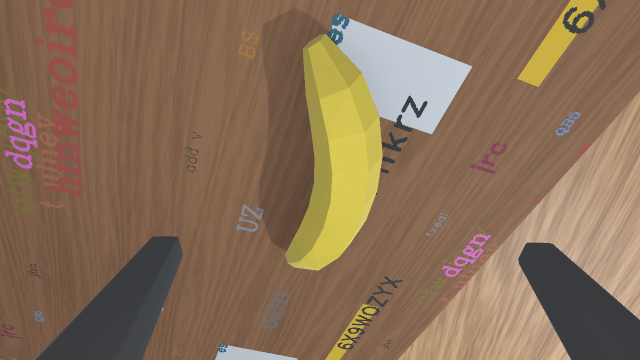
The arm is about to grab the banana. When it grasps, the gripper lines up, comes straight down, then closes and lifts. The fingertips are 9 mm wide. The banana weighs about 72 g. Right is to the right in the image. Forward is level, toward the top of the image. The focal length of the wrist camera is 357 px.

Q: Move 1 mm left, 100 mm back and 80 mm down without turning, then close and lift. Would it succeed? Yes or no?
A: No

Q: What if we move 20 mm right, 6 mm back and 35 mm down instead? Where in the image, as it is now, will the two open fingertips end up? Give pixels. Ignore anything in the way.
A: (273, 186) and (528, 190)

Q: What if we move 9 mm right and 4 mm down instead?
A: (220, 235) and (548, 240)
